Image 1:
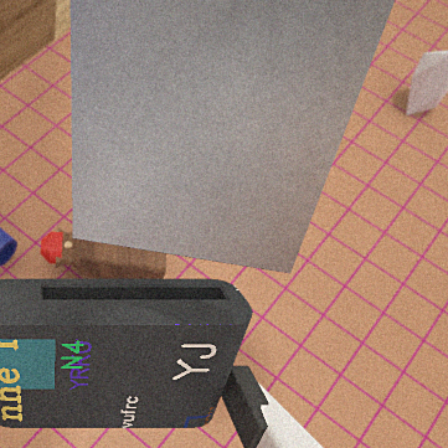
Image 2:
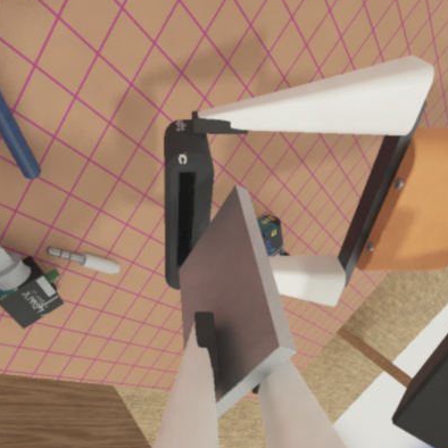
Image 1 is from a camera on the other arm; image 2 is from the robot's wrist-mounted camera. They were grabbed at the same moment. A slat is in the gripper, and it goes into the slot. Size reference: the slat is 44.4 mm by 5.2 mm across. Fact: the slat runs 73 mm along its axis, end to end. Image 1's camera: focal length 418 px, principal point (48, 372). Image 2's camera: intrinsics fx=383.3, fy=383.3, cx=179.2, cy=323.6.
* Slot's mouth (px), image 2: (185, 223)
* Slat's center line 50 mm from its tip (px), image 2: (225, 329)
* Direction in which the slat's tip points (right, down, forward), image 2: [-0.04, -0.75, 0.66]
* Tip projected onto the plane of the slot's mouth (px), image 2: (206, 213)

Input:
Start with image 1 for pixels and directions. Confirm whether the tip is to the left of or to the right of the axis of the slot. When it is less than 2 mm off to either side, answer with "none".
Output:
Right

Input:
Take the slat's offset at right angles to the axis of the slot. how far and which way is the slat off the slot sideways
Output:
7.4 mm right

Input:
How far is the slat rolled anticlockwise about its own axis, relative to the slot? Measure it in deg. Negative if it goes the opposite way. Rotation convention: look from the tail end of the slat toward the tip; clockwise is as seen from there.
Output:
-26
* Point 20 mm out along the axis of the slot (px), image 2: (187, 251)
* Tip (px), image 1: (174, 249)

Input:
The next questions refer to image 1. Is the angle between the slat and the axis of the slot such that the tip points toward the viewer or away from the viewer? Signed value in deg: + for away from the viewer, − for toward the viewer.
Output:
1
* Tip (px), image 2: (210, 233)
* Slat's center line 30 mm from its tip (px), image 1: (203, 76)
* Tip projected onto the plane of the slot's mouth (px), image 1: (161, 311)
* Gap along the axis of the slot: 15.6 mm

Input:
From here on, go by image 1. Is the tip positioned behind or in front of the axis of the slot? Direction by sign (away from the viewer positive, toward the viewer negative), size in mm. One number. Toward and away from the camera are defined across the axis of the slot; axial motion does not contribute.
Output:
-7.3

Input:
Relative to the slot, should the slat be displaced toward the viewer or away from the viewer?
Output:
Away from the viewer
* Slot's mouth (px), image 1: (133, 291)

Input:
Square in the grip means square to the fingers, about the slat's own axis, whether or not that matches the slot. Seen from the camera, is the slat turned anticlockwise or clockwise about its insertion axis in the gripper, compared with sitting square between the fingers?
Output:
Clockwise
